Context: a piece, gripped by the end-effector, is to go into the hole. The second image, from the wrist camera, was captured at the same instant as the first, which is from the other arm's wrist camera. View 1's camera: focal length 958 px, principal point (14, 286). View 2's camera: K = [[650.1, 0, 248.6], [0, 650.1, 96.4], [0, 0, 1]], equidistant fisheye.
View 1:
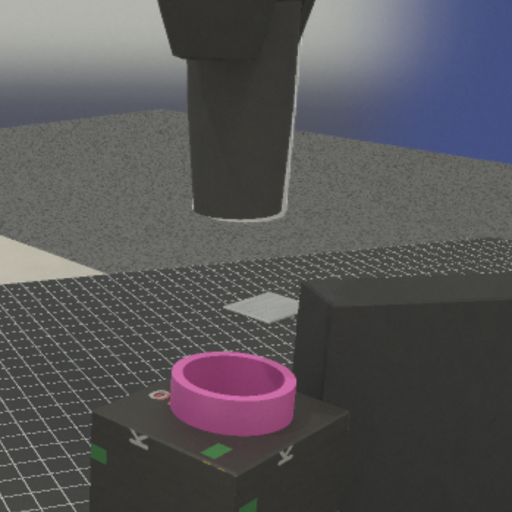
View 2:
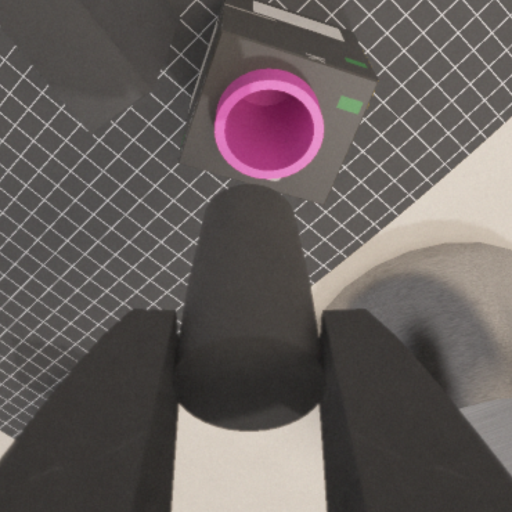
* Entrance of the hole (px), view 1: (233, 374)
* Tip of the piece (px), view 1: (237, 209)
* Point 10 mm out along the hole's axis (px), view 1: (236, 335)
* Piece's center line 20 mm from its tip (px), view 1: (239, 121)
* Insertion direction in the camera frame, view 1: [0.00, 0.95, 0.32]
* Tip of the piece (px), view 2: (249, 222)
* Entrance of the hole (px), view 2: (269, 131)
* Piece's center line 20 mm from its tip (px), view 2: (249, 284)
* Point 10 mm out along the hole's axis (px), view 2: (270, 148)
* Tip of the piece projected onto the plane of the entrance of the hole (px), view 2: (249, 143)
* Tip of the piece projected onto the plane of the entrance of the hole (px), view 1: (225, 364)

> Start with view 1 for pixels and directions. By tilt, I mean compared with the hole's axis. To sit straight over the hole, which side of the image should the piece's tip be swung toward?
Left

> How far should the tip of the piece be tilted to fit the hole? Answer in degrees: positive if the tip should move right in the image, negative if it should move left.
-2°

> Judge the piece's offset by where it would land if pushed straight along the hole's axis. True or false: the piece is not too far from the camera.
False

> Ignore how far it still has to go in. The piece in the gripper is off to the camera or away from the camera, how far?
Away from the camera, 6 mm.

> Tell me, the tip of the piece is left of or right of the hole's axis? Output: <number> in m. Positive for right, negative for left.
-0.002

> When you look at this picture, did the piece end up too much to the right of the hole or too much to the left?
left

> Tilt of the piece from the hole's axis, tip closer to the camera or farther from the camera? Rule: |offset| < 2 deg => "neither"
neither

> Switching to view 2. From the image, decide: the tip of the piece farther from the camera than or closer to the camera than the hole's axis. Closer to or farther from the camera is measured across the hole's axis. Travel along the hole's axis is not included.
Farther
